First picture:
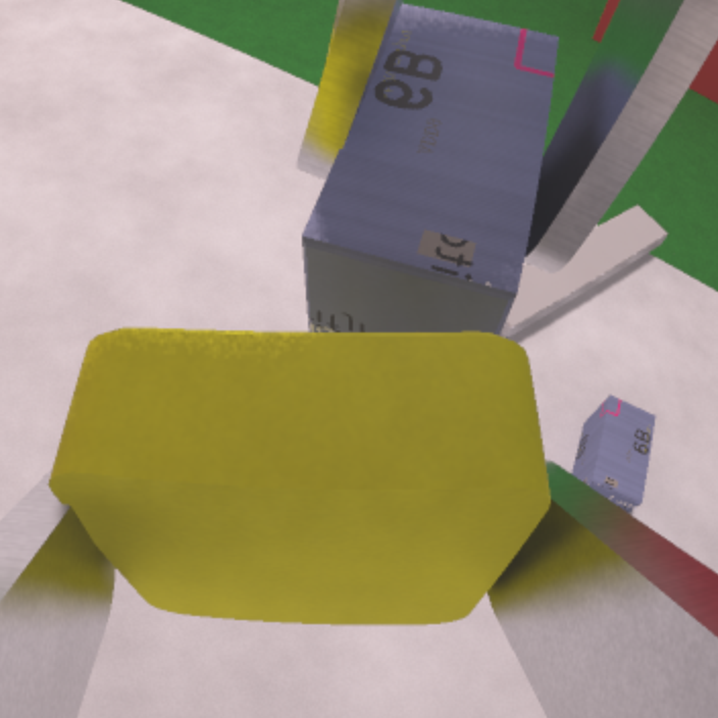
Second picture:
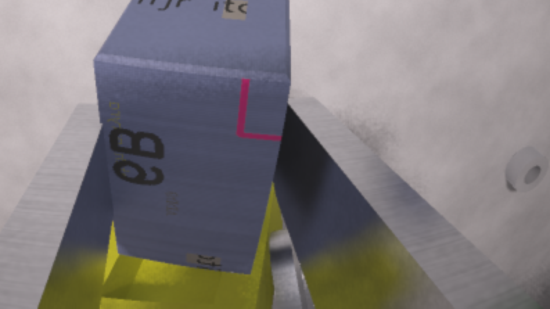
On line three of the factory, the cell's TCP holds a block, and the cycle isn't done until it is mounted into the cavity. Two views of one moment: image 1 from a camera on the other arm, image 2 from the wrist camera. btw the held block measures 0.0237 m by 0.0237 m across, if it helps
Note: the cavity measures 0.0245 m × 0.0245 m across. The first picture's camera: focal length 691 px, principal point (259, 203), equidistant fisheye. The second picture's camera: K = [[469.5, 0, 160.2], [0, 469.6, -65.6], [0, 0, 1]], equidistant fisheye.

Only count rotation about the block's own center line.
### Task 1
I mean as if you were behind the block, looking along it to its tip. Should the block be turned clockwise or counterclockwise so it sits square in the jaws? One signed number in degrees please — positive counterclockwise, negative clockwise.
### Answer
13

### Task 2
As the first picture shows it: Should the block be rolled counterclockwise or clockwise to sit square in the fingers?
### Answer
clockwise
